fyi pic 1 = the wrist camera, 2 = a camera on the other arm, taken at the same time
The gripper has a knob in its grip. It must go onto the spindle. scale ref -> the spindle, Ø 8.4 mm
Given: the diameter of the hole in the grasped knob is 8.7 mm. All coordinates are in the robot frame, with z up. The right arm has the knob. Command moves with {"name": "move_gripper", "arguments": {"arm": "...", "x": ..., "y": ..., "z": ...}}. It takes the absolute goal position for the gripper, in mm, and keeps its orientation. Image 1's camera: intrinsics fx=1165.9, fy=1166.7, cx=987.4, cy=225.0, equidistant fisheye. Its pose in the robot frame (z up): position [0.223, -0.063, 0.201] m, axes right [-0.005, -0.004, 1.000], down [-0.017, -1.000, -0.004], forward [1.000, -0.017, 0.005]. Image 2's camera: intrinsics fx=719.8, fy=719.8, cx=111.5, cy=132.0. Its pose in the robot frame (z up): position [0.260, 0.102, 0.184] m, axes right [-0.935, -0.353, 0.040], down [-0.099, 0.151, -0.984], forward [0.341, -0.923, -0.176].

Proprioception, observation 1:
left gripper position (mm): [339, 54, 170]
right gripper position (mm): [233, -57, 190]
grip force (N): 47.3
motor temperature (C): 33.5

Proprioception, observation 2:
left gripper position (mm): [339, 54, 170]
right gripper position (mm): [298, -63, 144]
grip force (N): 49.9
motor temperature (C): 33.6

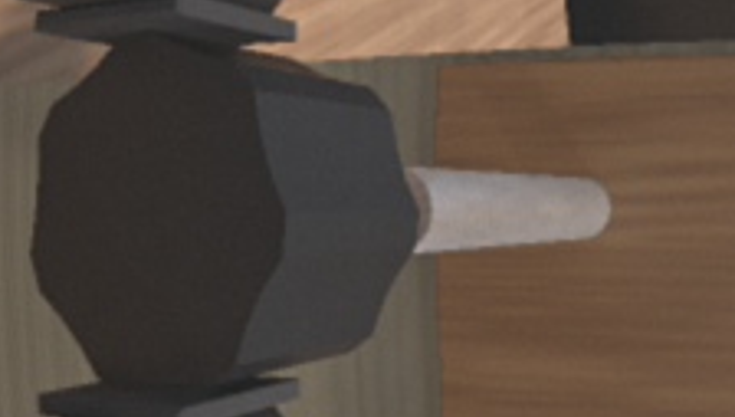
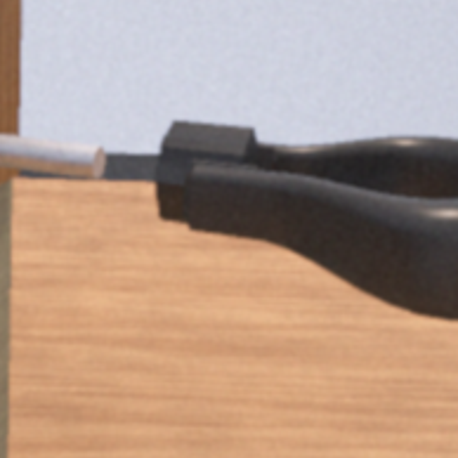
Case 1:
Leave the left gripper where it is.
{"name": "move_gripper", "arguments": {"arm": "left", "x": 339, "y": 54, "z": 170}}

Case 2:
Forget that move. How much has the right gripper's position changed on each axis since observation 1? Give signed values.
[65, -6, -46]

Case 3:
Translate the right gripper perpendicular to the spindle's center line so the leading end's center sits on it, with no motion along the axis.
{"name": "move_gripper", "arguments": {"arm": "right", "x": 298, "y": -63, "z": 144}}

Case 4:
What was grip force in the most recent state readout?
49.9 N
